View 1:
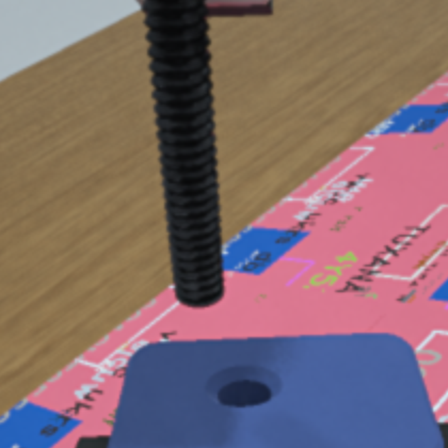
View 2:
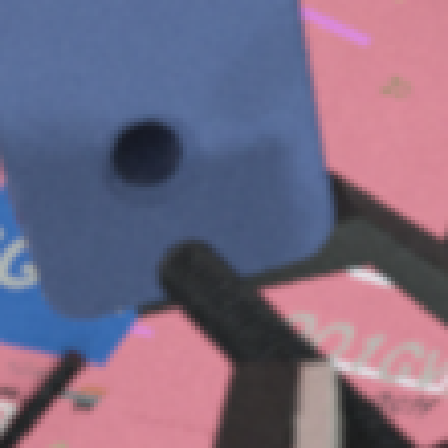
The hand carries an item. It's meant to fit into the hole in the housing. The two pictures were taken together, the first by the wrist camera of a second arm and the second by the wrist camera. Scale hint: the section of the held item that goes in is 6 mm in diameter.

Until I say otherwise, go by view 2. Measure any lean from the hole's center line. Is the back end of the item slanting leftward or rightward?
It slants rightward.

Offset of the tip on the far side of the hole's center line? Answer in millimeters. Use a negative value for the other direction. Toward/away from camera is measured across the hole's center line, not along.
4

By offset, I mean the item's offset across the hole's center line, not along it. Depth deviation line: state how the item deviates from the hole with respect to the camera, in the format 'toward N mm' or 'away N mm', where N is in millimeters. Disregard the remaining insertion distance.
away 4 mm
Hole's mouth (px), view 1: (243, 385)
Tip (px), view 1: (199, 294)
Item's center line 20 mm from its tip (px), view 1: (185, 128)
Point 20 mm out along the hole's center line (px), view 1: (234, 230)
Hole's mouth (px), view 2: (150, 160)
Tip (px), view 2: (185, 268)
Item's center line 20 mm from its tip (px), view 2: (290, 374)
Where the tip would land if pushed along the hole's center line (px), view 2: (154, 203)
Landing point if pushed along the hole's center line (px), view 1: (208, 384)

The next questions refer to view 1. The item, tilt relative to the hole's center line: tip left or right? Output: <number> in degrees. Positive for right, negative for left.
-1
